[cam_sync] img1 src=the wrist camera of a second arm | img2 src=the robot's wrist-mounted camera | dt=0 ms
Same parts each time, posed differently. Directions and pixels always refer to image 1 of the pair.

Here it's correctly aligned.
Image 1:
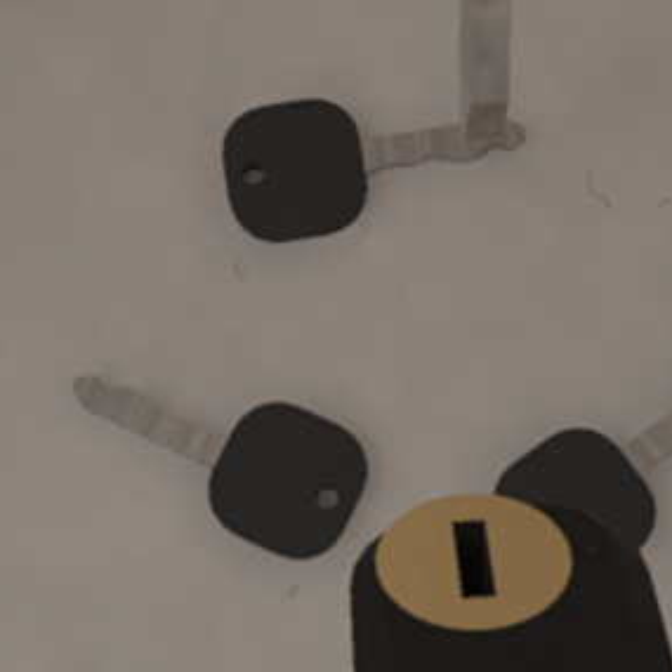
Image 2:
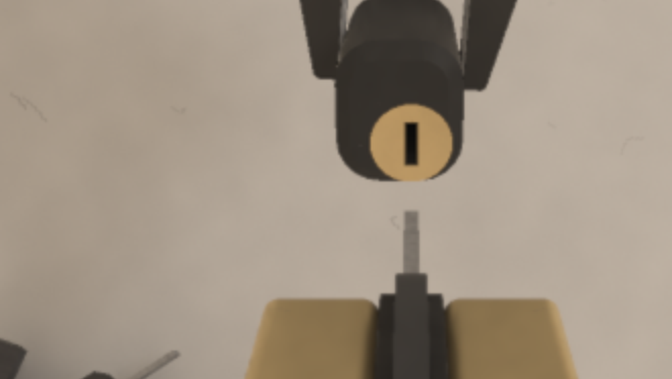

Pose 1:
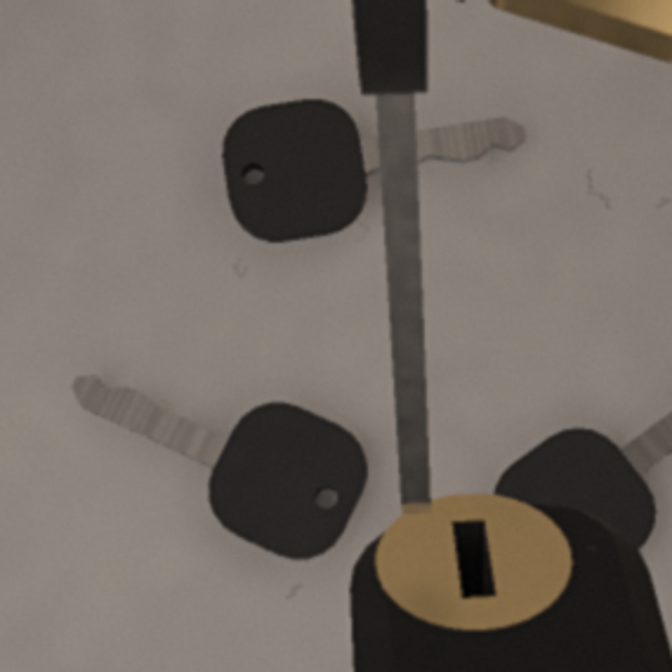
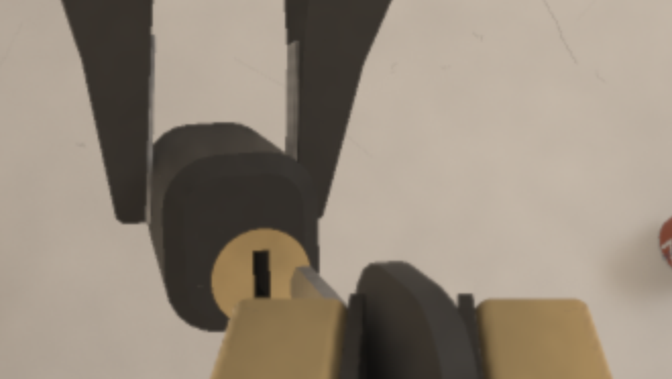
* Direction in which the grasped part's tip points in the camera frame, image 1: [0.03, 0.70, 0.72]
